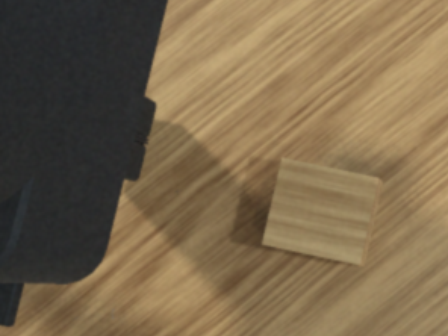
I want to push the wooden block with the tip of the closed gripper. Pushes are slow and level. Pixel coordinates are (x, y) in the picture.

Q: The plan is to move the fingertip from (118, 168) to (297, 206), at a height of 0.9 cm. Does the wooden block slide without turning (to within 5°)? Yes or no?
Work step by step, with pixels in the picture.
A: In the picture, it goes mostly right.
The center of mass is at (323, 212).
The push's line passes through the center of mass.
Pushing right, through the center of mass, slides it with almost no turn.
Answer: Yes
